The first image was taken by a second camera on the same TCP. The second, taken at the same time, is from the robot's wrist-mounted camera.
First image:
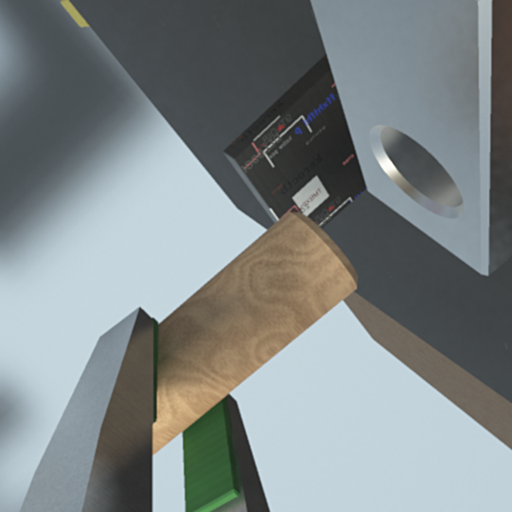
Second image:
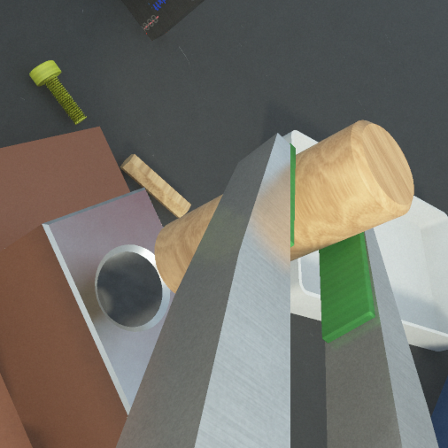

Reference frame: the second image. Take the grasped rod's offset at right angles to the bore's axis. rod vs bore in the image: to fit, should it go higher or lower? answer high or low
low

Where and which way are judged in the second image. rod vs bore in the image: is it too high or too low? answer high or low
high

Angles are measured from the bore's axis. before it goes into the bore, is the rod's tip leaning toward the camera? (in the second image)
yes

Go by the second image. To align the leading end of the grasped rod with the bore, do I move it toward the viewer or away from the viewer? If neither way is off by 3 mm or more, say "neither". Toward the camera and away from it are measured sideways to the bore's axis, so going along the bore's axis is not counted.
neither

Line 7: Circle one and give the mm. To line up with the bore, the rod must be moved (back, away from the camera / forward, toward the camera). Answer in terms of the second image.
Forward, toward the camera, 1.5 mm

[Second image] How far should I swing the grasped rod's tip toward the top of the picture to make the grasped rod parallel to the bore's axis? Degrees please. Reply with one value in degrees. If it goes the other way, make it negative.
1
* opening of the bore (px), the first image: x=414, y=172
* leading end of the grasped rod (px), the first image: x=327, y=245
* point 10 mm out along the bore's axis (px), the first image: x=382, y=200
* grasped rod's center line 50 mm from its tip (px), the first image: x=182, y=367
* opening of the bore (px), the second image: x=134, y=286
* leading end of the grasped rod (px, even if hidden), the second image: x=183, y=261
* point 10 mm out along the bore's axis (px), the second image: x=150, y=279
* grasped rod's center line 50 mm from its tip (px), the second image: x=296, y=207
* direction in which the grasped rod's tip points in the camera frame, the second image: [-0.74, 0.42, 0.53]
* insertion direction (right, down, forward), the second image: [-0.72, 0.40, 0.57]
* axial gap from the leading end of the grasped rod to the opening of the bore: 27.3 mm
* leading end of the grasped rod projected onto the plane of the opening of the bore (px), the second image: x=136, y=282
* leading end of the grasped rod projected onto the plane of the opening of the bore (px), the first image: x=409, y=172
